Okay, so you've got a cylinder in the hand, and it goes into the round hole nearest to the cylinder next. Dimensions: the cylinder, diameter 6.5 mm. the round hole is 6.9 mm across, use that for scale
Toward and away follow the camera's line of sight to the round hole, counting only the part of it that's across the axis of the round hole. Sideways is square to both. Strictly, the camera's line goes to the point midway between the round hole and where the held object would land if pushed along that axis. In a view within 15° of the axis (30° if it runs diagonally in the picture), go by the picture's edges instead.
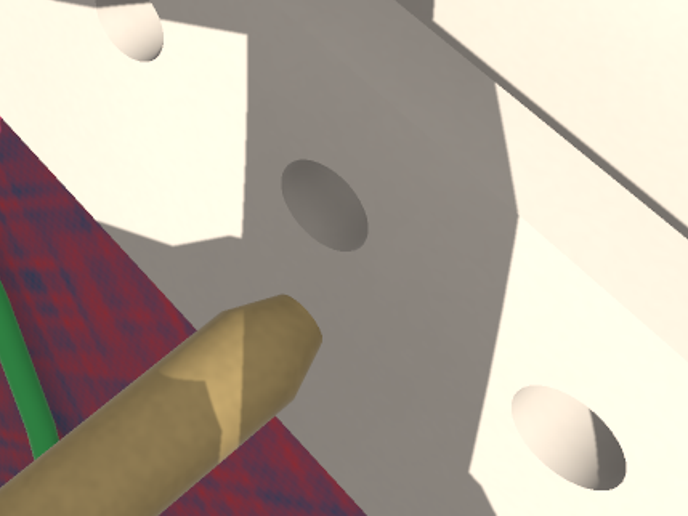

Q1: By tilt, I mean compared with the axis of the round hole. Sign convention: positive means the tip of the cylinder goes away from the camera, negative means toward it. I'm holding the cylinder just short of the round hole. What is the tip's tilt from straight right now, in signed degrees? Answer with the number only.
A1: -11.7

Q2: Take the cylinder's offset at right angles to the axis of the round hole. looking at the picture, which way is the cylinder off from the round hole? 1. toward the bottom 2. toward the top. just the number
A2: 1
